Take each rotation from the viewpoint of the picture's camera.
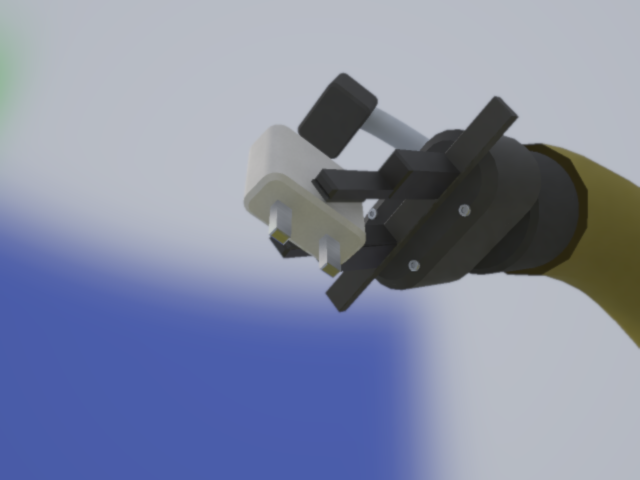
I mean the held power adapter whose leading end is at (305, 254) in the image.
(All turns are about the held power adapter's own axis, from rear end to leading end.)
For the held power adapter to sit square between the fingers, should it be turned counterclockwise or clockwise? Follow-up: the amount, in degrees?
Counterclockwise, 7°
